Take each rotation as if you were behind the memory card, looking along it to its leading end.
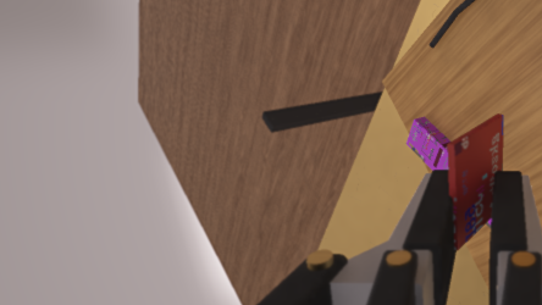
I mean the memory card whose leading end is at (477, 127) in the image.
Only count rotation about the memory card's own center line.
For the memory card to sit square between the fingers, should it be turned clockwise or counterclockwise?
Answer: Clockwise
